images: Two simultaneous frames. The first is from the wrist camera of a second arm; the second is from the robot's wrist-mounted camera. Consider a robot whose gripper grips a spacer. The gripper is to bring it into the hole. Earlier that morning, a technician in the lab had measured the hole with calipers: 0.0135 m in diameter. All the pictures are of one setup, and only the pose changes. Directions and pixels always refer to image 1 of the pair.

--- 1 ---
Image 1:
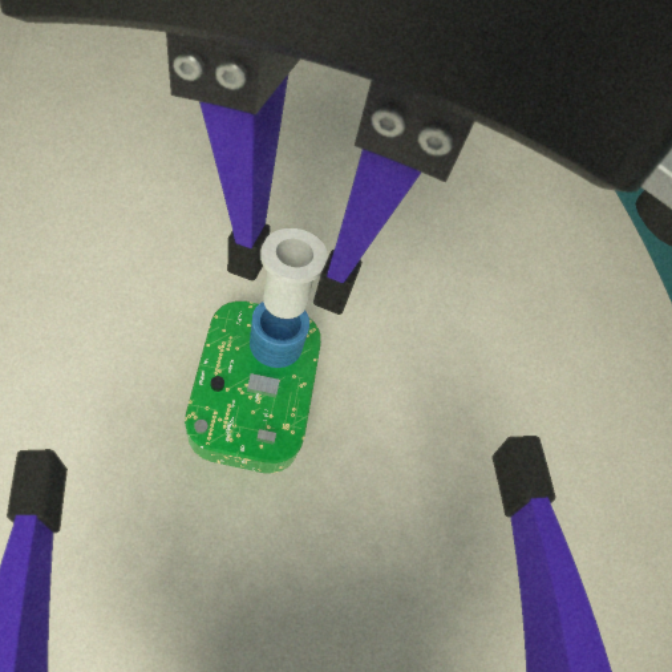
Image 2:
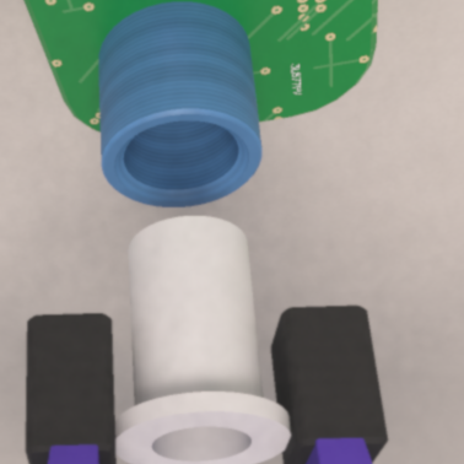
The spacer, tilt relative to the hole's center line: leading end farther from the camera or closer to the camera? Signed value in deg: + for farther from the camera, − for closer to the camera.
0

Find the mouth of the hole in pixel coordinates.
(281, 320)

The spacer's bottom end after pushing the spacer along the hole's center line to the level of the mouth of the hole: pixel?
(281, 320)

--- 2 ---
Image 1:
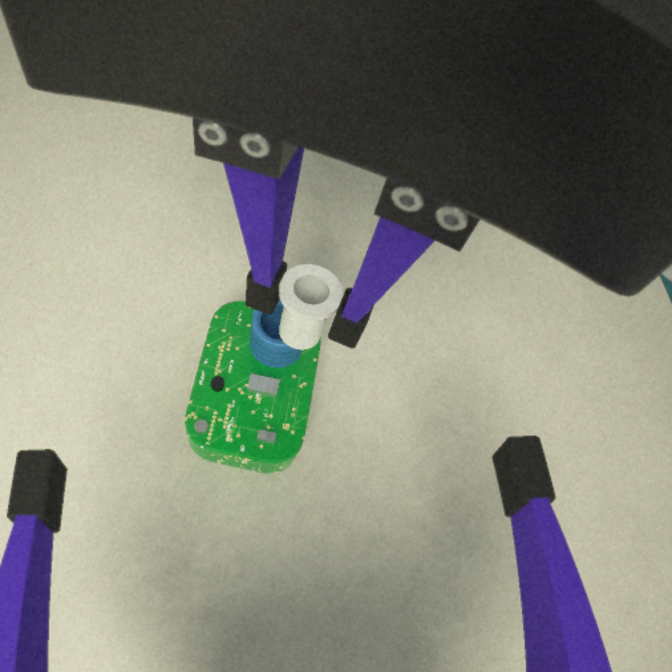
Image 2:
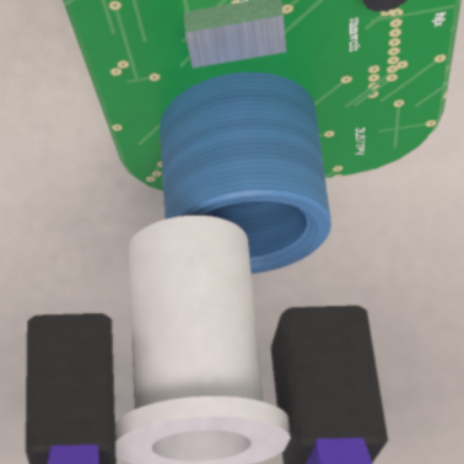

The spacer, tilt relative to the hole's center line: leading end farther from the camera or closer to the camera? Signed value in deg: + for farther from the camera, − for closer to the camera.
0

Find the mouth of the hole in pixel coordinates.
(281, 320)

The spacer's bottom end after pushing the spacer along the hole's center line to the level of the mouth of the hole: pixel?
(298, 335)

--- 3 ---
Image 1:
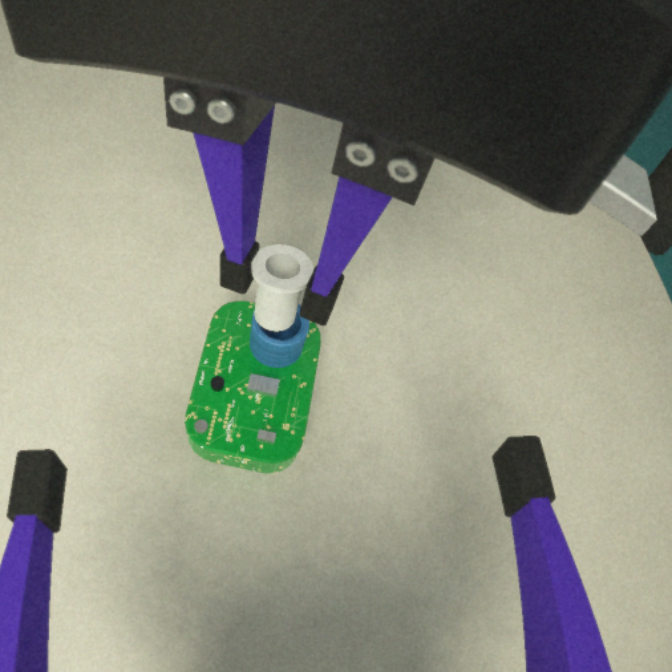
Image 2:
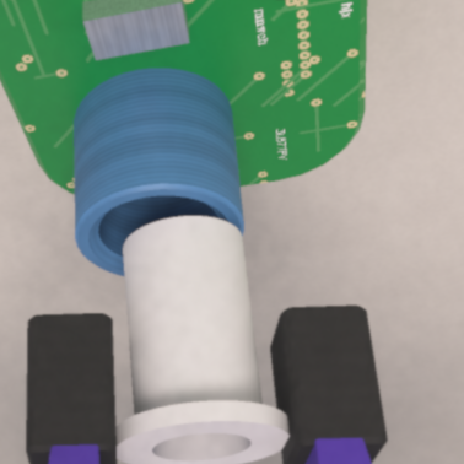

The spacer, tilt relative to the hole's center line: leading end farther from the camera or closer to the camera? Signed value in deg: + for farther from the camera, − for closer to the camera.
-6

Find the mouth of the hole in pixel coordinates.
(281, 320)

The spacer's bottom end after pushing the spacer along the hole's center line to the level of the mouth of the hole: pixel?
(274, 315)
